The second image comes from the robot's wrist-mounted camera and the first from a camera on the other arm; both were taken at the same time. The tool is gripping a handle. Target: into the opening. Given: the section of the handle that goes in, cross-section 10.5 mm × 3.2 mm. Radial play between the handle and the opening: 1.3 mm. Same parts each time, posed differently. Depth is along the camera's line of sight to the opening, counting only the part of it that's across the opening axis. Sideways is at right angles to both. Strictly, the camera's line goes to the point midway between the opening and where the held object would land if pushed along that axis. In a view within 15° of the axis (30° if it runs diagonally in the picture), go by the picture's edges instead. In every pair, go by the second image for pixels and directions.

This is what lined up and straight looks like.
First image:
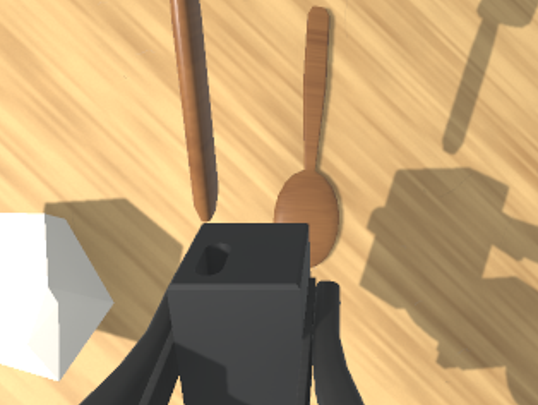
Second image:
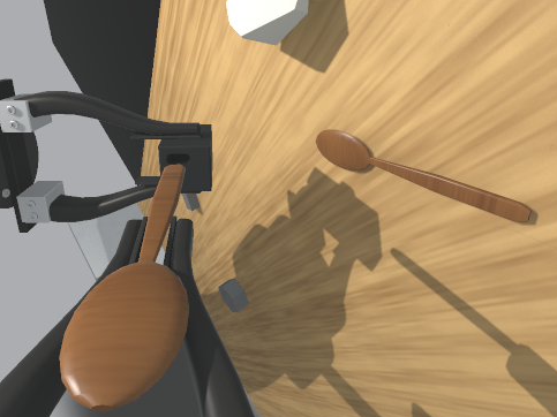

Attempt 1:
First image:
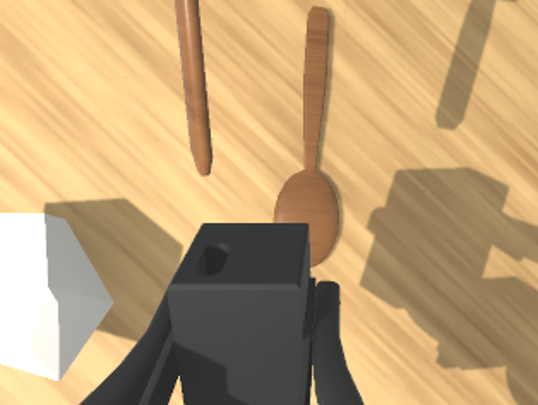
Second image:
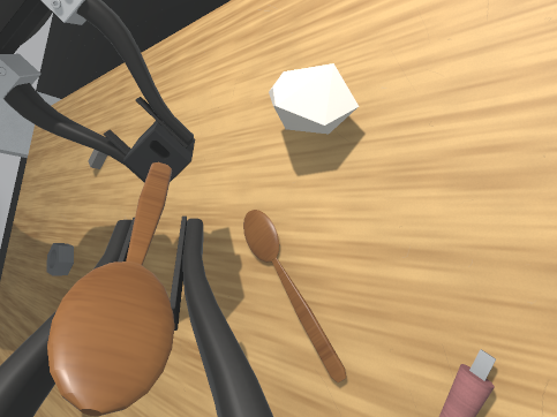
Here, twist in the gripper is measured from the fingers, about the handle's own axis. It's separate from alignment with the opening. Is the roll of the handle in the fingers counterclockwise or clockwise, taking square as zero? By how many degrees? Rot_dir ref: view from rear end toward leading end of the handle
21° clockwise

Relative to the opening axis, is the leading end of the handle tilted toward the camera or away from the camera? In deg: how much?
1° toward

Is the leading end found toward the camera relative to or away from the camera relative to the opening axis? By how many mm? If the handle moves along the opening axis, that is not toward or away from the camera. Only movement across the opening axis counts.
0 mm

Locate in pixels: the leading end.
(162, 165)

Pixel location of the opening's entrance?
(159, 149)

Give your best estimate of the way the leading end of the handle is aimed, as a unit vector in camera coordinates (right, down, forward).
[-0.04, -0.33, 0.94]
